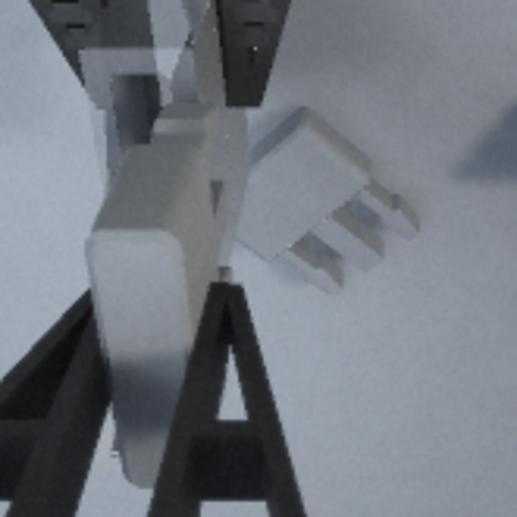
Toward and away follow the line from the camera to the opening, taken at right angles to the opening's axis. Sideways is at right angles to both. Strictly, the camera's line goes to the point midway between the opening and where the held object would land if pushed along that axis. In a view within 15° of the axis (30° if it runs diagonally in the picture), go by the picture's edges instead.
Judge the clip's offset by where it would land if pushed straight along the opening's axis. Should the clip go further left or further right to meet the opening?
left
